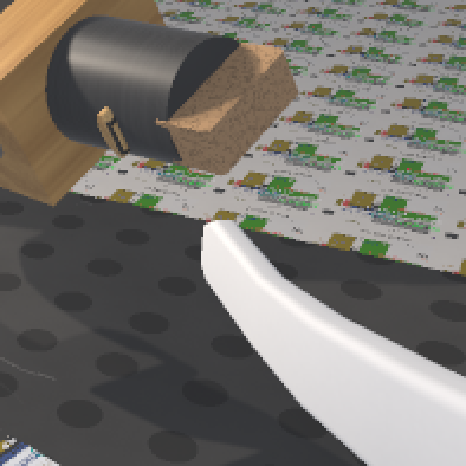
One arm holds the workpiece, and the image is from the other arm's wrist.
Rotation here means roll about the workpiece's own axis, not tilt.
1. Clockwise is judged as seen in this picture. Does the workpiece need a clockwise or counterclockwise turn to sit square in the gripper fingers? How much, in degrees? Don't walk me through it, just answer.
clockwise, 19 deg
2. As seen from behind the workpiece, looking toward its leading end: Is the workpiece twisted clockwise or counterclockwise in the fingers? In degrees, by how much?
clockwise, 19 deg
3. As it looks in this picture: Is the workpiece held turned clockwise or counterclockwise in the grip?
counterclockwise
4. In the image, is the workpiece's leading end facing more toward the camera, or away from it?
toward
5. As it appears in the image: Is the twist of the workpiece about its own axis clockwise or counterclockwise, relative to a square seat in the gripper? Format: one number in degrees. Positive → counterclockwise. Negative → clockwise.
+19
